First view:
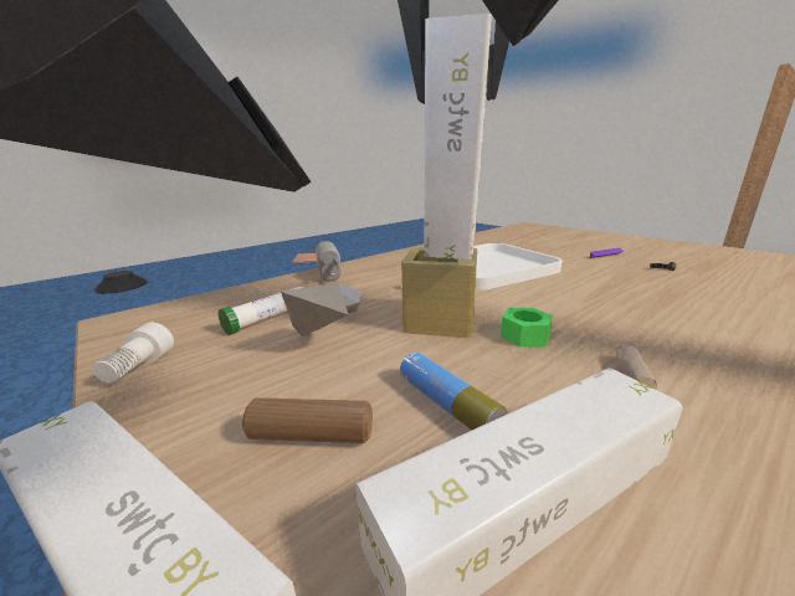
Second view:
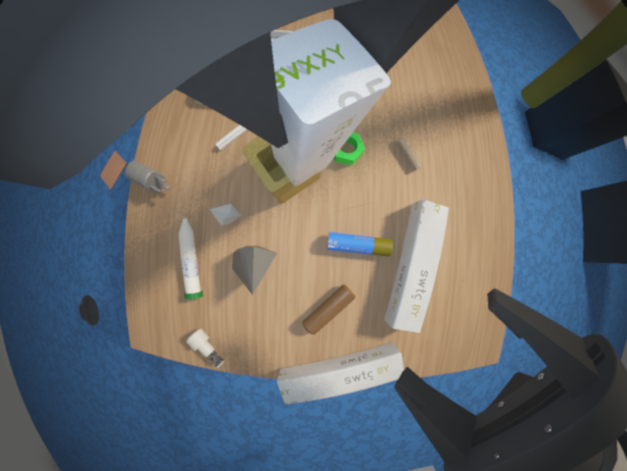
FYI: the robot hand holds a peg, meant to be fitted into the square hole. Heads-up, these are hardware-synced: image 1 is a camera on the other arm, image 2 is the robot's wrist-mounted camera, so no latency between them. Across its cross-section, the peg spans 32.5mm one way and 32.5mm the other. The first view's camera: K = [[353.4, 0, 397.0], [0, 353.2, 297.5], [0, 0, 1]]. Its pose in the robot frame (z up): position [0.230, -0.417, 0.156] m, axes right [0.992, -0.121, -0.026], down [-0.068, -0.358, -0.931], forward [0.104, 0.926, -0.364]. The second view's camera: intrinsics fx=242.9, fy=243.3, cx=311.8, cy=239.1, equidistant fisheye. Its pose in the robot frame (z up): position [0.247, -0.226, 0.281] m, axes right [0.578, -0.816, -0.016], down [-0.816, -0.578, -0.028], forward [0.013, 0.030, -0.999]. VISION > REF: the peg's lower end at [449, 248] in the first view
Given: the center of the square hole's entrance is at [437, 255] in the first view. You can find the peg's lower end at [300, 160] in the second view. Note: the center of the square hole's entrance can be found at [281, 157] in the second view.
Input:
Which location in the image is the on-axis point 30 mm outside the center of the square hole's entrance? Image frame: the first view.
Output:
[437, 216]
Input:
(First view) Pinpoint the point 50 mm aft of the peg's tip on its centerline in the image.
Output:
[453, 176]
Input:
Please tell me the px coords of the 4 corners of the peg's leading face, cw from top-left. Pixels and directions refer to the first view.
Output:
[430, 239], [474, 241], [471, 259], [423, 256]
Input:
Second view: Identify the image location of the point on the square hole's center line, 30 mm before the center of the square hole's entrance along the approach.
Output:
[275, 143]
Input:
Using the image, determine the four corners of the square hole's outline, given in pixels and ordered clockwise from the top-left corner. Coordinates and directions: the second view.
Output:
[255, 154], [286, 133], [307, 161], [275, 183]
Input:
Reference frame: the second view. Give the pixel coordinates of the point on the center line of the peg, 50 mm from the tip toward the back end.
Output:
[304, 140]
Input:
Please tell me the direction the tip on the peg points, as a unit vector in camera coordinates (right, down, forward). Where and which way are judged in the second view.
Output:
[-0.10, -0.08, 0.99]
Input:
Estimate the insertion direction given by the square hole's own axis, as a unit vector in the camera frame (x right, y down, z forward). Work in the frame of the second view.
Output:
[0.02, 0.03, 1.00]
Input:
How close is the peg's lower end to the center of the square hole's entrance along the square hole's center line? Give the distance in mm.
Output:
9.3 mm
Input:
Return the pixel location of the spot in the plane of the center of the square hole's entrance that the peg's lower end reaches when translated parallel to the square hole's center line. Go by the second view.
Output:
[301, 164]
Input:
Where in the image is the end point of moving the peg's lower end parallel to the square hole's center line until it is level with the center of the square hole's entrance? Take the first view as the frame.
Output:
[449, 261]
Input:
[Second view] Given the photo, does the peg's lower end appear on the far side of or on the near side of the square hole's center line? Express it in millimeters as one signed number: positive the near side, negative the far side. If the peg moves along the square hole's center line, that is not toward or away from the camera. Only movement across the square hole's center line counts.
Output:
10.7
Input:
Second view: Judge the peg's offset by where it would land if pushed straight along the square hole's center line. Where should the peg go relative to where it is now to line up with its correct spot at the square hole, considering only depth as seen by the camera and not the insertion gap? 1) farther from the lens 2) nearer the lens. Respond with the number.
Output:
1
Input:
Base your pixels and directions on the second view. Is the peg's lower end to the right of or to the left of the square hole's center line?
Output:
right
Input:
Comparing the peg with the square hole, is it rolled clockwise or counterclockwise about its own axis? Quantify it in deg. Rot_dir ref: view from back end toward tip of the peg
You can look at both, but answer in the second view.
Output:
clockwise, 1°
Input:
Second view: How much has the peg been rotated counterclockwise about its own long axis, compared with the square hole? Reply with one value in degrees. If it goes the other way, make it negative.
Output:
-1
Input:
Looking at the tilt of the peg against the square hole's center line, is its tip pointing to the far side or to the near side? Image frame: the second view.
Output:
far side
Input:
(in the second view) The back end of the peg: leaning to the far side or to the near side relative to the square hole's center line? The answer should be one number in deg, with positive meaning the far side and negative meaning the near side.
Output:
-8
